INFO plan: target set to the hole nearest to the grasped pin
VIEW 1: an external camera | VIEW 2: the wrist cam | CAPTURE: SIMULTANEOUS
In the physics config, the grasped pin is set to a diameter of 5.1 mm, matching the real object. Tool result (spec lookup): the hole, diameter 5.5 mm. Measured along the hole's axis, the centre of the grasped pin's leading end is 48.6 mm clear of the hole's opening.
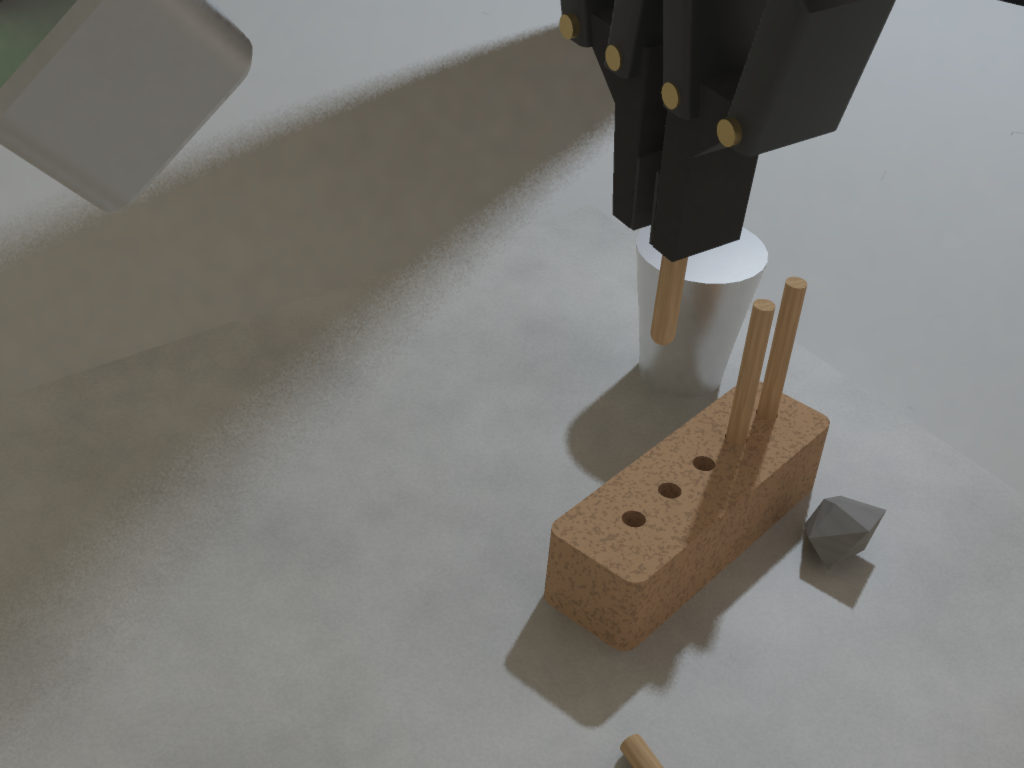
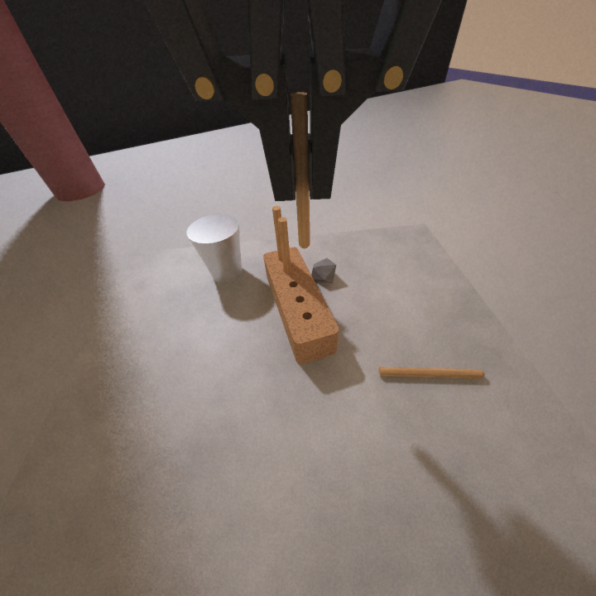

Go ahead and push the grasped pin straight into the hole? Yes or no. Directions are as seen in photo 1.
Yes. It's lined up and straight, so slide it straight in.
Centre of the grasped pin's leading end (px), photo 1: [661, 342]
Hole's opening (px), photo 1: [633, 518]
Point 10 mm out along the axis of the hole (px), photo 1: [639, 485]
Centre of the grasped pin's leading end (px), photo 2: [304, 247]
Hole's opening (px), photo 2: [307, 315]
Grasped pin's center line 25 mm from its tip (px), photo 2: [302, 193]
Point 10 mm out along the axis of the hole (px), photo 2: [306, 304]
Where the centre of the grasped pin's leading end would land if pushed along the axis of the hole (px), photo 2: [307, 316]
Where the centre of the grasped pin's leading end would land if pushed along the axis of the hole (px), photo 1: [633, 519]
